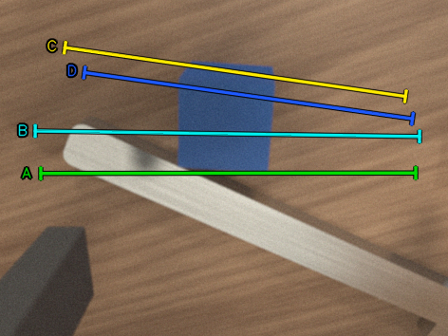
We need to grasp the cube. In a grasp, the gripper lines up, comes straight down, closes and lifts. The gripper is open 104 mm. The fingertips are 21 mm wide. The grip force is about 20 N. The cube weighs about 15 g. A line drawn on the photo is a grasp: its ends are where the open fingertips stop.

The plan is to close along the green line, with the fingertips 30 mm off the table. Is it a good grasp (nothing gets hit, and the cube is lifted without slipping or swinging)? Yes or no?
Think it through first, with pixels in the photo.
Open fingertips: [40, 173] and [415, 172]
Way in: clear.
Between the pads: nothing. They close 4 mm short of it.
Answer: No
